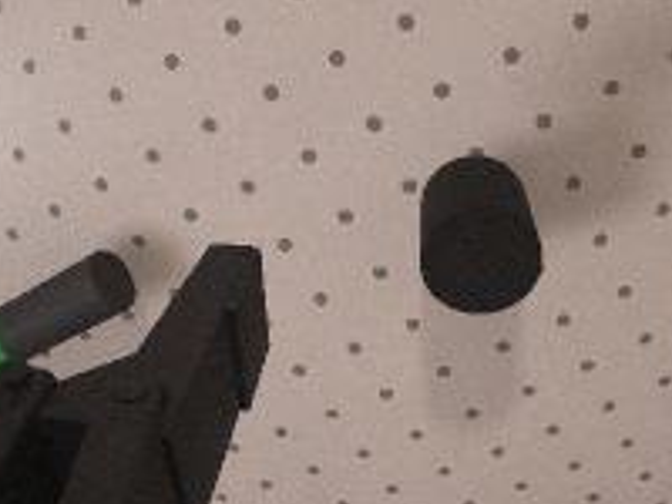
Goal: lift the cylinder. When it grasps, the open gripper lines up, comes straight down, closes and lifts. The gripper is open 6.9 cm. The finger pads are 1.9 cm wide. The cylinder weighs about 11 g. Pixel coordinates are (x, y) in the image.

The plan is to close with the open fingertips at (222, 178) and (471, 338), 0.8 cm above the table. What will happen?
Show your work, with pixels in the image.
Way in: clear.
Between the pads: nothing. They close 0.4 cm to the side of it.
Answer: The fingers miss it, and close on air.
